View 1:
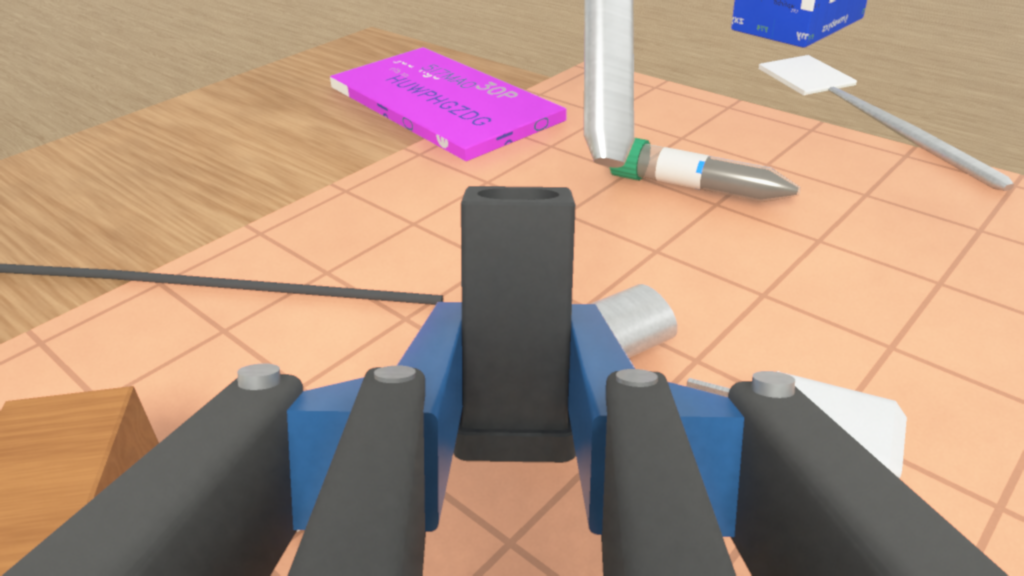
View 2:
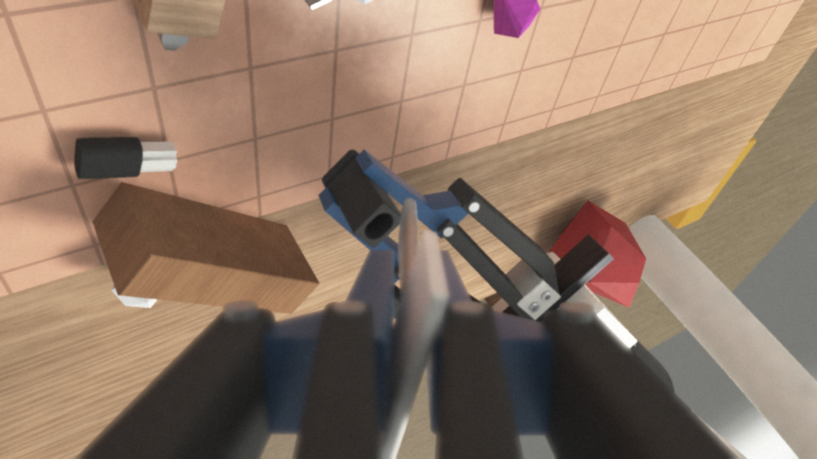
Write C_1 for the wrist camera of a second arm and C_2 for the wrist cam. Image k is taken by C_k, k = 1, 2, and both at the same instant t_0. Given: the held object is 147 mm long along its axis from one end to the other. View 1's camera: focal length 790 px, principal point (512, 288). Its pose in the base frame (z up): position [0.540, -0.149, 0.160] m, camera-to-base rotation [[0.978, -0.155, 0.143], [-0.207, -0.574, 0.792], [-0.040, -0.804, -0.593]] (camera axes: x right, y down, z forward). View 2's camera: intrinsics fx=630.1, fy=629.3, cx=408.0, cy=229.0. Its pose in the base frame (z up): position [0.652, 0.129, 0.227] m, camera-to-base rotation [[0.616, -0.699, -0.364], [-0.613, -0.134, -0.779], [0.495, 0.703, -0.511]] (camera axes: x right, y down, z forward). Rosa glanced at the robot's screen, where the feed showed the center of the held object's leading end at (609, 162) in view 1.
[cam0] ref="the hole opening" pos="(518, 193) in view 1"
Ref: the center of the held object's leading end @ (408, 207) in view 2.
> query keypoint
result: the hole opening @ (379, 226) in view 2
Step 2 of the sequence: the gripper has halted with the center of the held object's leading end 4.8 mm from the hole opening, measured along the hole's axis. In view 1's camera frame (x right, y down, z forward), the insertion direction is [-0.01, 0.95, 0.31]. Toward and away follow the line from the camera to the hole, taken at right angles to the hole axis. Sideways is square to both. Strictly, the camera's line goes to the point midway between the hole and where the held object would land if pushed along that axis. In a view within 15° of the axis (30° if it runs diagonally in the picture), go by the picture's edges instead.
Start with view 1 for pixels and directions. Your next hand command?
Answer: Tilt the held object's rear end 31° toward the camera, pivoting on its leading end. Roll it 28° clockwise, as seen from its rear end. Shift the held object 0.013 m left. Then slide it straight in.
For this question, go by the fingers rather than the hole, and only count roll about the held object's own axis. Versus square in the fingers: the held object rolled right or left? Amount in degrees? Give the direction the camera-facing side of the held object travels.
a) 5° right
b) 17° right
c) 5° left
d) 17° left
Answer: d
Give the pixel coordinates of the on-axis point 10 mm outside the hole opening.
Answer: (519, 126)
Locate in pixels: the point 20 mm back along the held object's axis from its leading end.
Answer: (608, 41)
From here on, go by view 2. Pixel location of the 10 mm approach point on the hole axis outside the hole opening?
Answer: (387, 241)
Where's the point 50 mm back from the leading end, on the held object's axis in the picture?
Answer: (408, 237)
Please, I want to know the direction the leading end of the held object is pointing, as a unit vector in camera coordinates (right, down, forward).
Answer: [0.00, -0.21, 0.98]
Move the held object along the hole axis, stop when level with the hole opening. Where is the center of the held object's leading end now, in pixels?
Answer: (403, 200)
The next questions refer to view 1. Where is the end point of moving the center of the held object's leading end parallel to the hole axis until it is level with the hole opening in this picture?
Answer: (607, 194)
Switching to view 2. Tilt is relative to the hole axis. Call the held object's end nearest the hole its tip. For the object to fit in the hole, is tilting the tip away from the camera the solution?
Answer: No
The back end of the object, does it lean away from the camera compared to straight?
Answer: No
